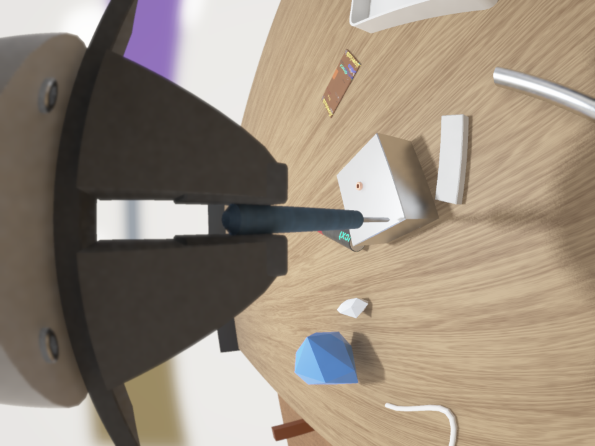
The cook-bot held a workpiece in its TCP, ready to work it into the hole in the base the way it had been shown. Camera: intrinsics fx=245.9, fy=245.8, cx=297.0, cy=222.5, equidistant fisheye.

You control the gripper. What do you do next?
Tilt the workpiece's rear end 3° down in the image and 25° away from the camera, pivoting on its tip. Shift the workpiece 19.6 mm up in the image and 34.2 mm away from the camera. Then push it straight in.
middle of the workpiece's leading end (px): (389, 219)
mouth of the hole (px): (357, 186)
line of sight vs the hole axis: 54°
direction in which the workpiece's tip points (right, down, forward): [0.69, -0.01, 0.73]
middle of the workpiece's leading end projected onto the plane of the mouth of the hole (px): (392, 219)
